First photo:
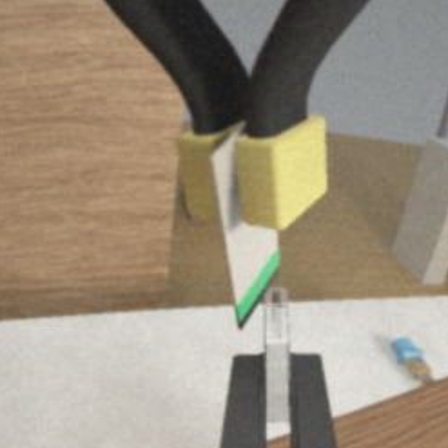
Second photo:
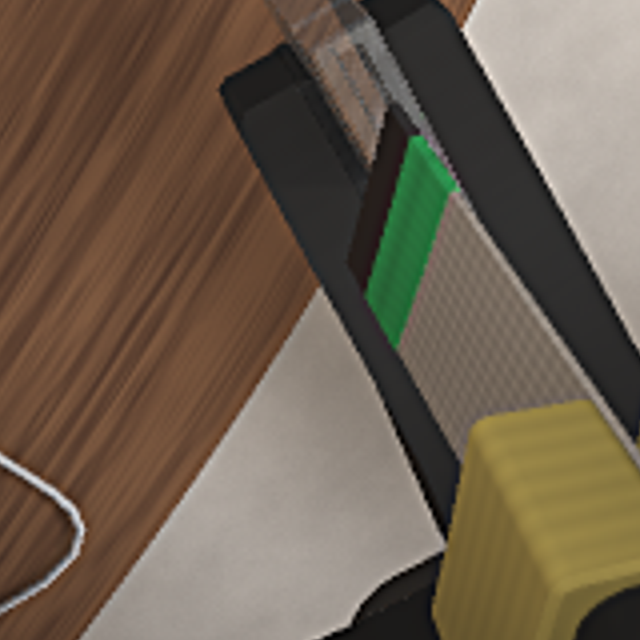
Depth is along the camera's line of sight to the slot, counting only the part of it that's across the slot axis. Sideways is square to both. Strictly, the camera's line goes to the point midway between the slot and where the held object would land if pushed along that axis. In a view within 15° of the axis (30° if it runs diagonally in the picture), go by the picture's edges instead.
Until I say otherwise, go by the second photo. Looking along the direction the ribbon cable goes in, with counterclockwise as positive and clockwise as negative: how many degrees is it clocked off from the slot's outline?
-29°
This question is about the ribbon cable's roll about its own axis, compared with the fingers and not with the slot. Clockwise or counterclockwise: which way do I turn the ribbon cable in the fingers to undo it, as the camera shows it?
counterclockwise
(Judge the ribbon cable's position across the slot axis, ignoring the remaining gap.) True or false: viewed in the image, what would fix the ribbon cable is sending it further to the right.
True
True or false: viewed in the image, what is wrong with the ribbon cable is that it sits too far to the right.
False
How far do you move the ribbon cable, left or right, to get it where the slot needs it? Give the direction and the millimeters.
3.9 mm right
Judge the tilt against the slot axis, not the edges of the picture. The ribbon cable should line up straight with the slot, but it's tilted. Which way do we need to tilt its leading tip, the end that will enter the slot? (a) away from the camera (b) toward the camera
a
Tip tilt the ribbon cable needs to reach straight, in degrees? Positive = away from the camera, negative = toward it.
+21°
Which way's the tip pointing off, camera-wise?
Toward the camera.
